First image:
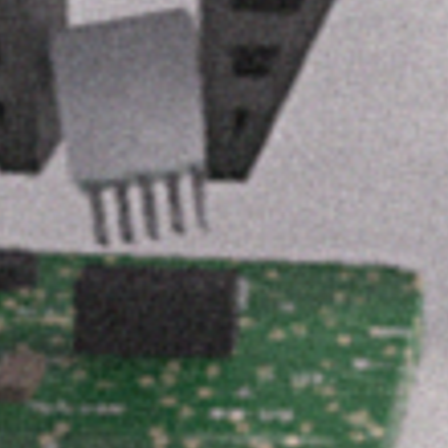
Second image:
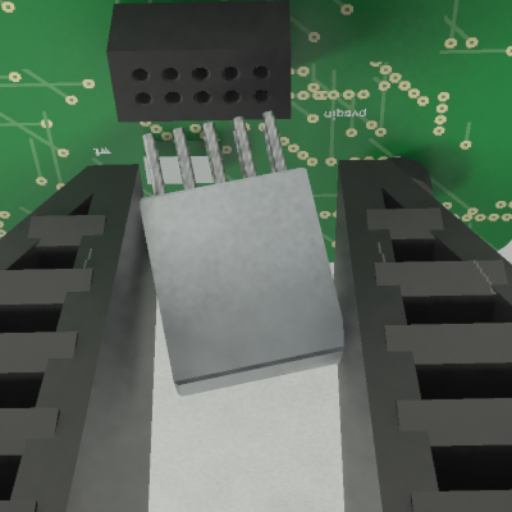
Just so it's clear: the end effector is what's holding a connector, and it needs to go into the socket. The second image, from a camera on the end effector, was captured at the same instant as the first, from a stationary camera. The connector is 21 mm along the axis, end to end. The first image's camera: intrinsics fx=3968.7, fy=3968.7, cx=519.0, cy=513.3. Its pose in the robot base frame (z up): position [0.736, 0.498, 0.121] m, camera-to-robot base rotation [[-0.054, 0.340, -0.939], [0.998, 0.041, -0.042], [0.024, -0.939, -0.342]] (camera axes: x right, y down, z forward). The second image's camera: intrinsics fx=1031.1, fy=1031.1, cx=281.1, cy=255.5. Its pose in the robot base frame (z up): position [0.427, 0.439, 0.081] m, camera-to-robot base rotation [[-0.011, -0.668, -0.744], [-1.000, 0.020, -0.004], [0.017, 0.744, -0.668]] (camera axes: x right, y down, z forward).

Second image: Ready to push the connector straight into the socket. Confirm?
Not yet. Swing the connector's tail end 14° left and 25° toward the camera, pivoting on its leading end. Move the connector 0.8 mm left and 2.0 mm toward the camera. Then slide it straight in.

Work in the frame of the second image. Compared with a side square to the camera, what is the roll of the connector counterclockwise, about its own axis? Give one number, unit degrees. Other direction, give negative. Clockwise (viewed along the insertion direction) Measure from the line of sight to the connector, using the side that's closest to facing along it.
-3
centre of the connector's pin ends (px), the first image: (153, 237)
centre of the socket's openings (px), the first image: (157, 277)
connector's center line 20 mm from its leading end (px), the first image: (124, 36)
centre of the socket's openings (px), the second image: (201, 86)
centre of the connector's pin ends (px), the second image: (209, 130)
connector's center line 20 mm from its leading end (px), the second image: (258, 358)
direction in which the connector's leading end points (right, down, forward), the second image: [-0.22, -0.94, 0.27]
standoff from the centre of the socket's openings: 3.4 mm
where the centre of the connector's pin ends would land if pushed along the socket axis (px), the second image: (210, 104)
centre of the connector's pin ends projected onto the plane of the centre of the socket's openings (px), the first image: (154, 270)
